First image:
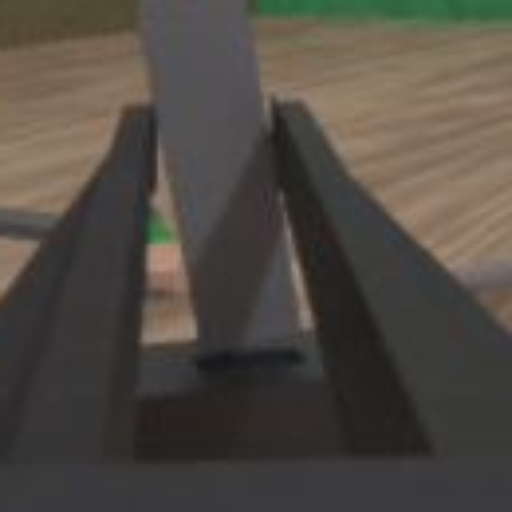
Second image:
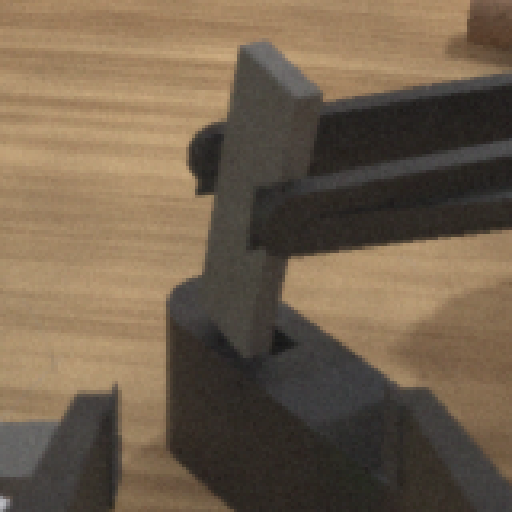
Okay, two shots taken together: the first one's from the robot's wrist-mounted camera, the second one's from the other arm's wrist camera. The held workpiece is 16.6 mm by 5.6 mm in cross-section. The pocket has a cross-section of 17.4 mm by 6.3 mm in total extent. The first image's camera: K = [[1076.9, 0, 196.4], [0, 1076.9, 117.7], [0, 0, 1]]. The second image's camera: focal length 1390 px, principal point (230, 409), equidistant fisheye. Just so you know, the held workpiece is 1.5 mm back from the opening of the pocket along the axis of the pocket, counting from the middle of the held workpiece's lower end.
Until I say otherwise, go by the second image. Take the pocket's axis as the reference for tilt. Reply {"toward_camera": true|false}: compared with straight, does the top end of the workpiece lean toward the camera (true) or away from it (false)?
{"toward_camera": true}

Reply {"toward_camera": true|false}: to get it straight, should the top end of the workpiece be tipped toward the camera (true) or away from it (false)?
{"toward_camera": false}

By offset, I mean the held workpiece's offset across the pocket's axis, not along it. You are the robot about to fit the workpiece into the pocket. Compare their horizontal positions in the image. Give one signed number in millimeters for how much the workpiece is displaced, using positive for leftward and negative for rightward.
+4.5 mm

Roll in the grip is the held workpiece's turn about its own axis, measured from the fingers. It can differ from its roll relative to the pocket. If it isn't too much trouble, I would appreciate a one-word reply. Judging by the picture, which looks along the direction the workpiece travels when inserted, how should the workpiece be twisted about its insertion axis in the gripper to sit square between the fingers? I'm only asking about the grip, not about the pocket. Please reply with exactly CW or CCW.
CW

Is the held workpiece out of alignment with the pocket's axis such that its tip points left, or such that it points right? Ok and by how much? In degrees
Left, 6°

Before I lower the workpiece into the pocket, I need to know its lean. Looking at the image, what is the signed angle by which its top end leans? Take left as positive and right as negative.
-6°

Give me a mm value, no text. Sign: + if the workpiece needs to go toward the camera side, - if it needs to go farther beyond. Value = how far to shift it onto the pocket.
-2.0

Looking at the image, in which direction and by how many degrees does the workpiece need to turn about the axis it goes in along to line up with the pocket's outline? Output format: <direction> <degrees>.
counterclockwise 6

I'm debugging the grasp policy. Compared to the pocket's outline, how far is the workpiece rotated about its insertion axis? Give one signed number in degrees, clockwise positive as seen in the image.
6°

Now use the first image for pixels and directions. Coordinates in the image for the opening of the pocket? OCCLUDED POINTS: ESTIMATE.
(249, 359)

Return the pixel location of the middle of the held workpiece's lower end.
(250, 339)

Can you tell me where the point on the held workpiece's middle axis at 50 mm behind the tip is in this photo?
(196, 40)

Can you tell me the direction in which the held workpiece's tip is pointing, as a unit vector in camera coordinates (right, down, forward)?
[0.18, 0.96, 0.20]

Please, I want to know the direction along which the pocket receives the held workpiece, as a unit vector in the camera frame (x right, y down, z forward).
[0.02, 0.99, 0.17]

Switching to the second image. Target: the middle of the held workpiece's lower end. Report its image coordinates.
(232, 327)

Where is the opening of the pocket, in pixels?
(256, 328)

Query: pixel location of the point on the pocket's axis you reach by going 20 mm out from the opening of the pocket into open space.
(261, 239)

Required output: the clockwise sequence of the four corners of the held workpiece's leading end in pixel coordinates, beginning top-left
(197, 303), (221, 295), (269, 351), (244, 360)

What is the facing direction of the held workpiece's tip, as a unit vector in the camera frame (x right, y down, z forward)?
[-0.13, 0.68, 0.73]

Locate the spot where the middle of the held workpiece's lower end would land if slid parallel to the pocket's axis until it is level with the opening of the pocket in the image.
(232, 333)

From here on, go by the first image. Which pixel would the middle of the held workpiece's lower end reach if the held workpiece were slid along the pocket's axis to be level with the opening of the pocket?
(250, 347)
